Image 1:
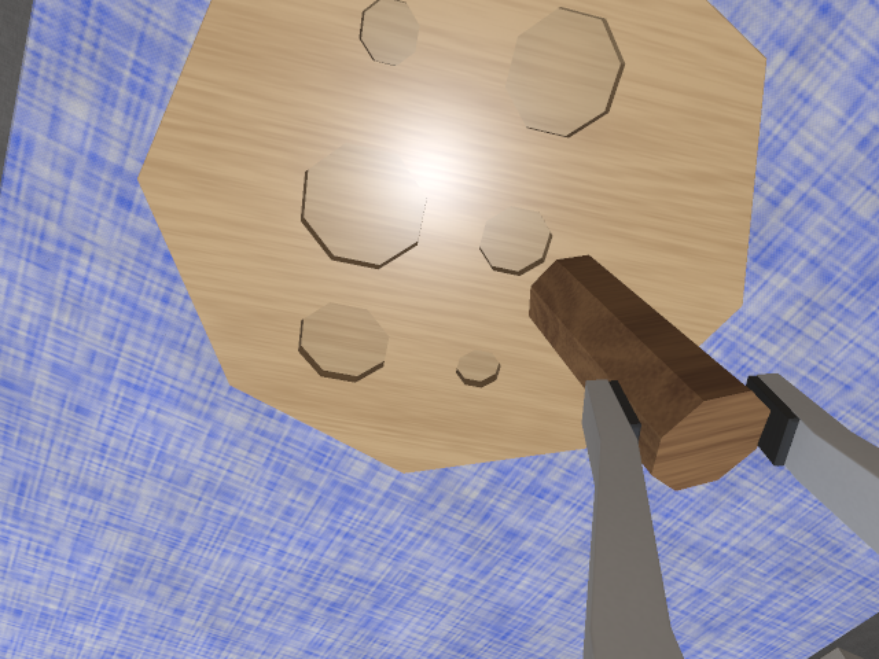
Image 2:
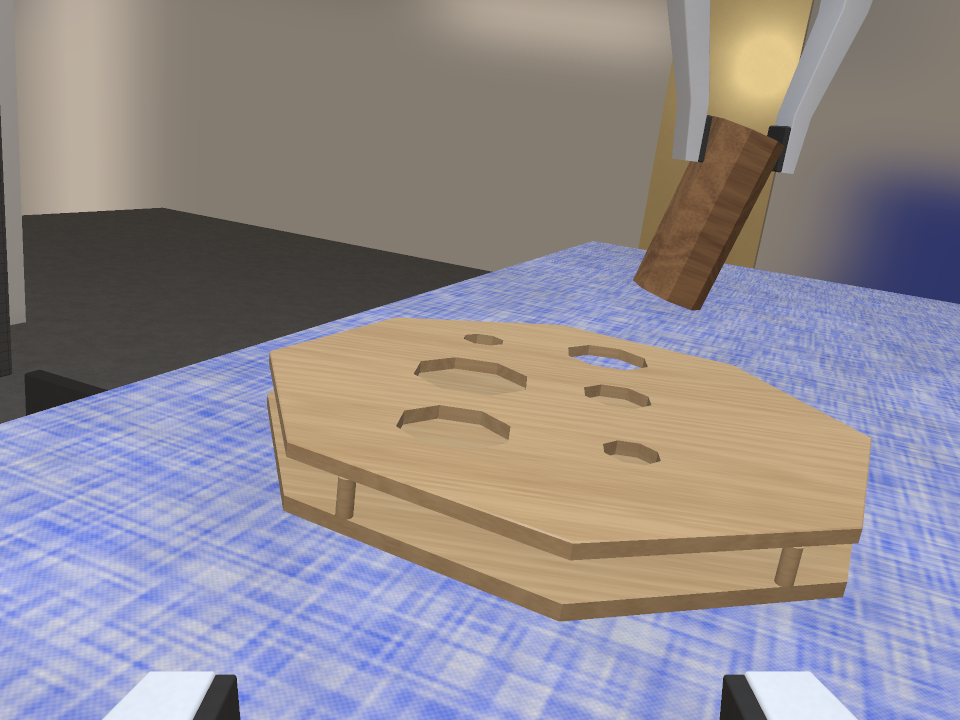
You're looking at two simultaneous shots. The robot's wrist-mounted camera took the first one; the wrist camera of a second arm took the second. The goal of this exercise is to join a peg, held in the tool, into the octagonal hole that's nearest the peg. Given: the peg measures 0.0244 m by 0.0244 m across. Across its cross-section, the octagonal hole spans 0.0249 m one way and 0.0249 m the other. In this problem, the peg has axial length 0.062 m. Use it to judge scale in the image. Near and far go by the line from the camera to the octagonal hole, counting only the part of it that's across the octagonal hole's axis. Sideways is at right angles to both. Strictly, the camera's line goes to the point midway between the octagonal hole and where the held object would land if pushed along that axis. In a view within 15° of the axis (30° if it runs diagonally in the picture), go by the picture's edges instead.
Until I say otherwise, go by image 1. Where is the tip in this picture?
(568, 294)

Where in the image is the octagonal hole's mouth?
(515, 242)

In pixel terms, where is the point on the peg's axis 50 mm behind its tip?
(673, 404)

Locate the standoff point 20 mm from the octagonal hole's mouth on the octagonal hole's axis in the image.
(523, 261)

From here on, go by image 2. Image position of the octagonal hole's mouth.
(617, 396)

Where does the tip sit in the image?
(666, 295)

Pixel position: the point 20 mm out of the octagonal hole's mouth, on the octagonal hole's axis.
(626, 345)

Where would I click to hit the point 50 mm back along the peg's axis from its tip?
(731, 164)

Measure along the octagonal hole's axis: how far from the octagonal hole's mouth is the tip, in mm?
40.8 mm

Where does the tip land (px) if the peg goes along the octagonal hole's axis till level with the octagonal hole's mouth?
(645, 400)

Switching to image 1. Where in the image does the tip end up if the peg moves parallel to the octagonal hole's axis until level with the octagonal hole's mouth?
(544, 248)

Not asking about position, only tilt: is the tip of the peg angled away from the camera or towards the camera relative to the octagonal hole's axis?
Towards

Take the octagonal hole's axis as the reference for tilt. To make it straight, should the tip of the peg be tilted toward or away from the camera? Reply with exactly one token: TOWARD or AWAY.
AWAY

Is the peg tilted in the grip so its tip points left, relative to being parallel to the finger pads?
Yes

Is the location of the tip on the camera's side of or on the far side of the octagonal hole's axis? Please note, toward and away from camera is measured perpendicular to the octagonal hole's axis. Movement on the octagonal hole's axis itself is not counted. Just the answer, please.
Far side

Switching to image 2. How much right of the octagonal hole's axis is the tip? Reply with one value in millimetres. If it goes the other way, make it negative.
10.8

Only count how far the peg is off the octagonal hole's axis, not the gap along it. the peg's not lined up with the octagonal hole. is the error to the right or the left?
to the right
